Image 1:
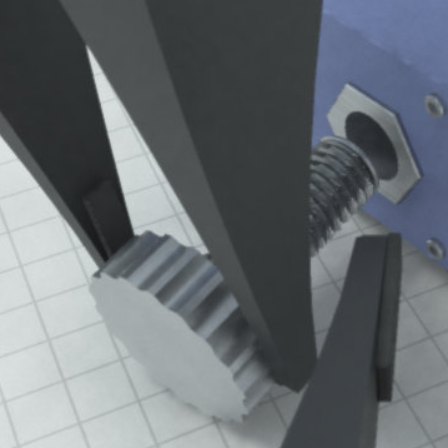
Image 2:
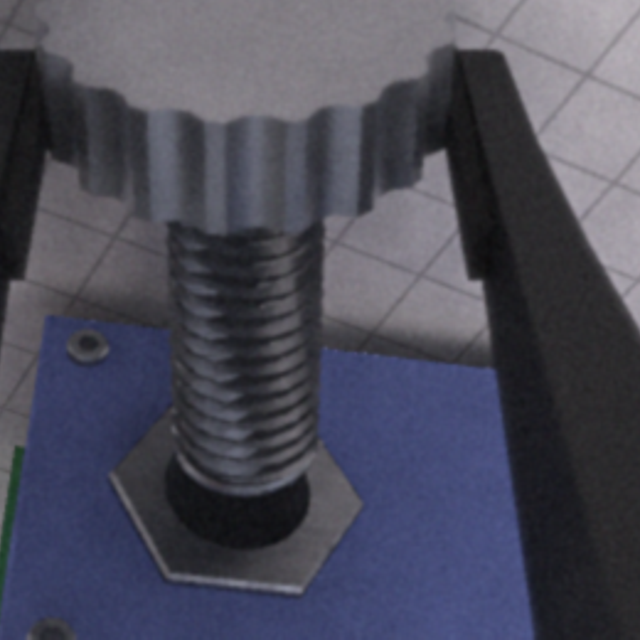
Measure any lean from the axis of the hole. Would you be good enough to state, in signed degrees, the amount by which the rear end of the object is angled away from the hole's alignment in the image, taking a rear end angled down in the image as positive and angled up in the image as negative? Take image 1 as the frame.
+11°

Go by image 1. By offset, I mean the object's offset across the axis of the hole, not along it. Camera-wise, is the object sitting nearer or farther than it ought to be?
farther

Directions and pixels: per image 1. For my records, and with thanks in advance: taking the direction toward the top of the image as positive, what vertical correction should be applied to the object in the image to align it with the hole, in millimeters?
+0.7 mm

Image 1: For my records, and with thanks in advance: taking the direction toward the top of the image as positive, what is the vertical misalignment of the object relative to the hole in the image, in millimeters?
-0.7 mm

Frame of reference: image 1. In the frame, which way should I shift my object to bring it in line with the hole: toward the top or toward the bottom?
top
